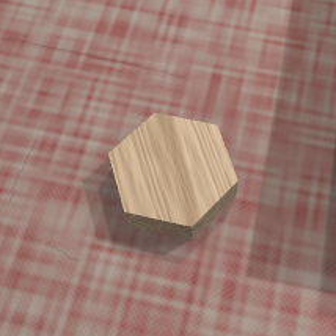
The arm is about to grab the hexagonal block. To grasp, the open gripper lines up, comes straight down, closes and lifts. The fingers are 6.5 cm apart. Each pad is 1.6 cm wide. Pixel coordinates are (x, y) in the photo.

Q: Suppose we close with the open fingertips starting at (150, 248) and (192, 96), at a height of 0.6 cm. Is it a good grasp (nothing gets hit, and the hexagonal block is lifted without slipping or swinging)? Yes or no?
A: Yes
